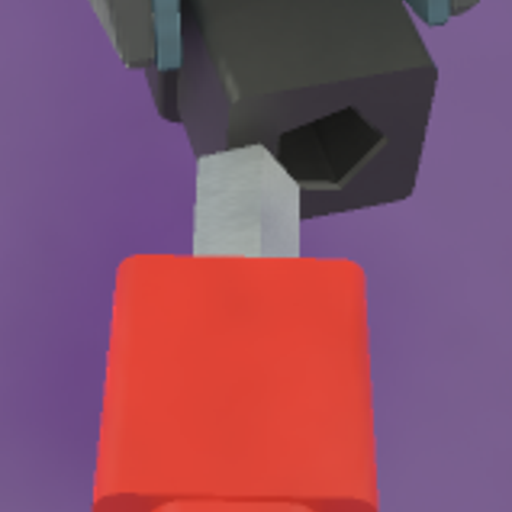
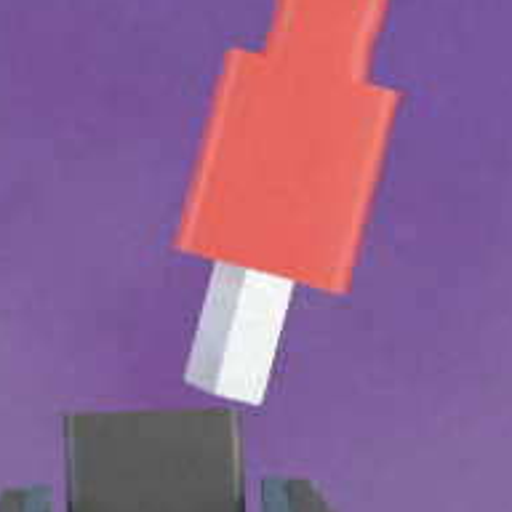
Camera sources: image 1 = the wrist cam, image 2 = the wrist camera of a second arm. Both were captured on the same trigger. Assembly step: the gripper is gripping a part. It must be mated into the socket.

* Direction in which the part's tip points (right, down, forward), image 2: [-0.26, 0.96, -0.04]
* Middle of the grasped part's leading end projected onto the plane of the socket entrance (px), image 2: [225, 408]
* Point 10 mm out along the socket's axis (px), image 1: [374, 263]
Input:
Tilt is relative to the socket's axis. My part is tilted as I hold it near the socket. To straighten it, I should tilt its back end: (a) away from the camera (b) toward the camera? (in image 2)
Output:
a
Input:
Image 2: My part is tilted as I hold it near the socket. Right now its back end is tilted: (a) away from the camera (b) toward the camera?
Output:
b
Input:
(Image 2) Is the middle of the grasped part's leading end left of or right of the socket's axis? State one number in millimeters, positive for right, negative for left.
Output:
+6.5
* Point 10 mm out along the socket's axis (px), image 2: [147, 297]
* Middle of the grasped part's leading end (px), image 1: [243, 181]
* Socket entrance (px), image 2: [151, 411]
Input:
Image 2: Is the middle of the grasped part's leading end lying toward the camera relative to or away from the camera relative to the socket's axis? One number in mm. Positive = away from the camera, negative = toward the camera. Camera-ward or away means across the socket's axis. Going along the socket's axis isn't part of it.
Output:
0.0
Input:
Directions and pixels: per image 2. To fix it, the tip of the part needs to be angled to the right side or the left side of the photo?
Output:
It needs to be angled to the right side.
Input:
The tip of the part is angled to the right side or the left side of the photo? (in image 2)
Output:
It is angled to the left side.
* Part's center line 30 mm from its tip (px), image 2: [312, 65]
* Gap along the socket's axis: 1.3 mm
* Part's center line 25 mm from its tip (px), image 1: [236, 475]
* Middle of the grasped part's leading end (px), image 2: [224, 393]
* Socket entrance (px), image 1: [326, 152]
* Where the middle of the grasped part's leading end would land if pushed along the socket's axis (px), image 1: [237, 167]
